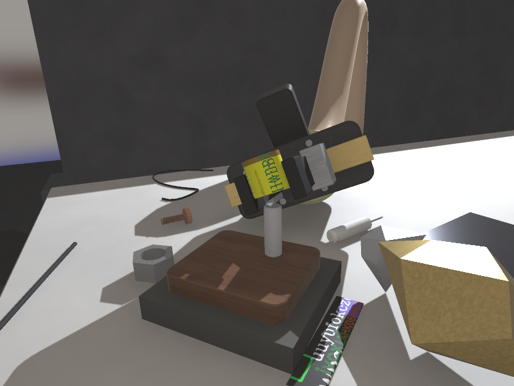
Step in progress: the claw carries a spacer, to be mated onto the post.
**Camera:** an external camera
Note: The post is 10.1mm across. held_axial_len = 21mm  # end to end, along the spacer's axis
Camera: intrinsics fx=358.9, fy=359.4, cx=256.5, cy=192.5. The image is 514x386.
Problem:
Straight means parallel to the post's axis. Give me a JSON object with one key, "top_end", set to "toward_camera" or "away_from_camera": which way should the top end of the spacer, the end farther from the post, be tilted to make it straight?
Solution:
{"top_end": "toward_camera"}
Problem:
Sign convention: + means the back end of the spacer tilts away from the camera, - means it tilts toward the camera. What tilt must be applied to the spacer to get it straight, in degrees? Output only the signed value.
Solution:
-15.3
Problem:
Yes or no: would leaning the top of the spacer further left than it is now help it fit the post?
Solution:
no
